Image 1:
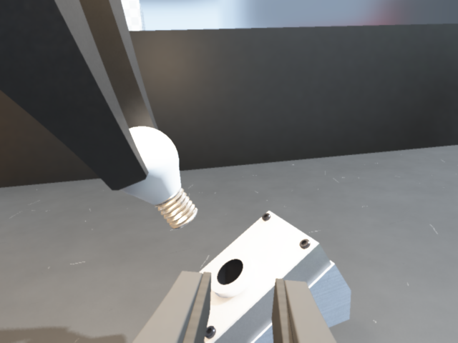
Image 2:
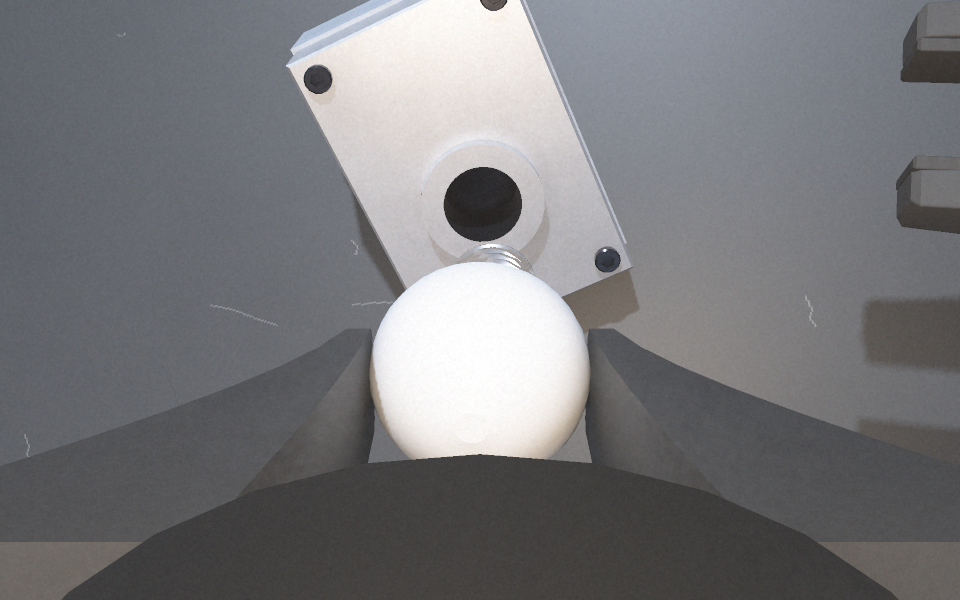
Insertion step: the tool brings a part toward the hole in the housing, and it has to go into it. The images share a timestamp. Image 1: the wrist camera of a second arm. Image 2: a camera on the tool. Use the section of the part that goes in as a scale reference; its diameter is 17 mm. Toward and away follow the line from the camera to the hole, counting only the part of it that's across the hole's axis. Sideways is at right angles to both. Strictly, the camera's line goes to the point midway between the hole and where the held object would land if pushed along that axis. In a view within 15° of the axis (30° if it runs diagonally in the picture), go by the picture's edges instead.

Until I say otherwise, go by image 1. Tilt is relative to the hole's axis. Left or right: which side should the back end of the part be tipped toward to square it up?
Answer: Left
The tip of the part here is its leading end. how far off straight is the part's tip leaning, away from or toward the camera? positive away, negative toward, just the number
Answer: -5°
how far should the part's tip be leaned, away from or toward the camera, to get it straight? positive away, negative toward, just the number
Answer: +5°
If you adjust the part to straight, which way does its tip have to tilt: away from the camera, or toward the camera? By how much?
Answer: Away from the camera, 5 degrees
